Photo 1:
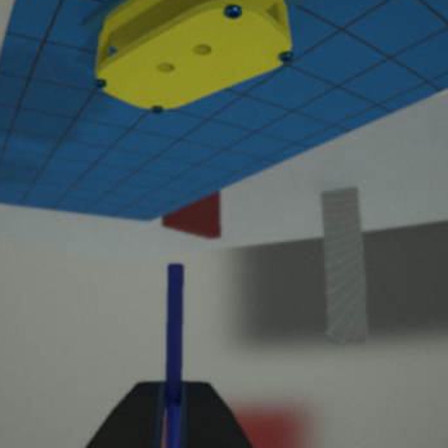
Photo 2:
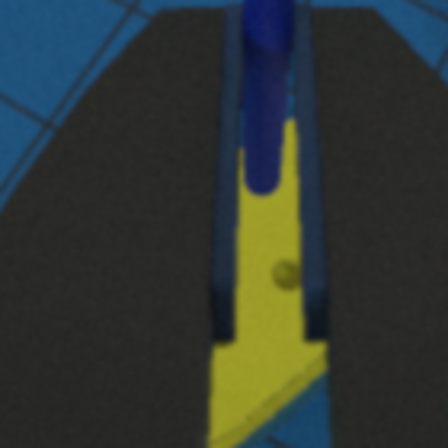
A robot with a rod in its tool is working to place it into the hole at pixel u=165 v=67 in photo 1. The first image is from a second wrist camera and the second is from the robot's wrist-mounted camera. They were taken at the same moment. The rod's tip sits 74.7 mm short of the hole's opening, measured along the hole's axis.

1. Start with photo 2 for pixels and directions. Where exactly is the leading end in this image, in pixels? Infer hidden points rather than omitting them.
(261, 180)
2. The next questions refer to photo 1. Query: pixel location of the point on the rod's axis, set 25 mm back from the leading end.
(174, 344)
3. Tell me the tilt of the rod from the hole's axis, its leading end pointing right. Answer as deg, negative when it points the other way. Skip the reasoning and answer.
1
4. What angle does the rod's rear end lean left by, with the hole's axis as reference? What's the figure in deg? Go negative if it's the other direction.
1
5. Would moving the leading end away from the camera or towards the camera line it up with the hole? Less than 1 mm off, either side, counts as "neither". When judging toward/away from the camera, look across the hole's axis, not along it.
away
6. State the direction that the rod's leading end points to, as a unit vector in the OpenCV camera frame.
[0.01, -0.97, 0.24]
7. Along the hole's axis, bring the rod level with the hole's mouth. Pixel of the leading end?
(177, 56)
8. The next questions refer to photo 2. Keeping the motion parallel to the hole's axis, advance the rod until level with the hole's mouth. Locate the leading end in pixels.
(264, 311)
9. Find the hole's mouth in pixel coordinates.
(288, 274)
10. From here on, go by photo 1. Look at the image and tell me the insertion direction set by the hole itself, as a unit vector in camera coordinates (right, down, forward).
[-0.01, -0.97, 0.24]
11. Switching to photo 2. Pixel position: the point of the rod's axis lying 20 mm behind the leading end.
(264, 120)
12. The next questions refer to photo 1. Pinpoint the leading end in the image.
(175, 263)
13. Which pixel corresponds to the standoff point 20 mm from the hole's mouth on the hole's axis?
(164, 114)
